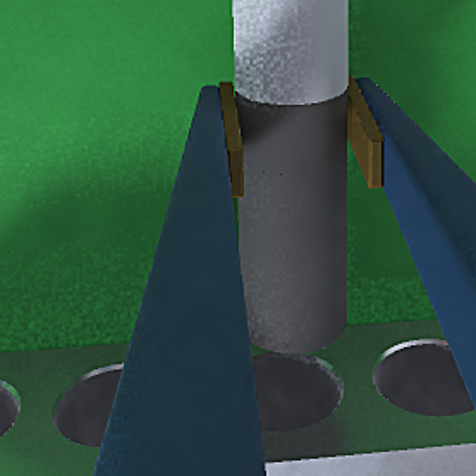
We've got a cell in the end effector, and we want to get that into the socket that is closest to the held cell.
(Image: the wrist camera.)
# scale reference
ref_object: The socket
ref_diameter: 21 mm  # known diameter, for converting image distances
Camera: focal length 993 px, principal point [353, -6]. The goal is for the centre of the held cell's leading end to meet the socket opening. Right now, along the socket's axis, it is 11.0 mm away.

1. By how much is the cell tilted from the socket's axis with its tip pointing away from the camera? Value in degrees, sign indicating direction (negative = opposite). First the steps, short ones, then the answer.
Tip at [294, 324]
50 mm back along its center line: [291, 48]
If it were straight, that would be at [291, 48]
The difference has a component of 0.0 px toward the camera
At about 1.83 px/mm, that's 0.0 / 1.83 = 0.0 mm
Its back end leans asin(0.0 / 50) = 0° that way
Final answer: 0
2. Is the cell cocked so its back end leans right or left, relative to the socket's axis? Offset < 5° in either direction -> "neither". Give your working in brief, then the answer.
Tip at [294, 324]
50 mm back along its center line: [291, 48]
If it were straight, that would be at [291, 48]
The difference has a component of 0.0 px left
At about 6.21 px/mm, that's 0.0 / 6.21 = 0.0 mm
Its back end leans asin(0.0 / 50) = 0° that way
Final answer: neither
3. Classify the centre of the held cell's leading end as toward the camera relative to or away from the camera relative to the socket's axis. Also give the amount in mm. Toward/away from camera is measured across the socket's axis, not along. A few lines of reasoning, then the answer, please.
Tip at [294, 324], socket at [280, 388]
Gap along the axis ≈ 11.0 mm
Pushed straight in, it lands at [294, 379]
Its miss has a component of 8.8 px away from the camera
Scale that way ≈ 3.55 px/mm
Offset = 8.8 / 3.55 = 2.5 mm
Final answer: 2.5 mm away
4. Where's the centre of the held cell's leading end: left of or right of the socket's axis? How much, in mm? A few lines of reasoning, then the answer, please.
Tip at [294, 324], socket at [280, 388]
Gap along the axis ≈ 11.0 mm
Pushed straight in, it lands at [294, 379]
Its miss has a component of 14.5 px right
Scale that way ≈ 5.73 px/mm
Offset = 14.5 / 5.73 = 2.5 mm
Final answer: 2.5 mm right
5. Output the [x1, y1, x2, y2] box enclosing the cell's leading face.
[241, 296, 346, 355]
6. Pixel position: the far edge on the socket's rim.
[280, 353]
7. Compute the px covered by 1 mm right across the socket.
5.8
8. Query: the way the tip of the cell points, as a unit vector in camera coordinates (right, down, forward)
[-0.01, 0.97, 0.24]
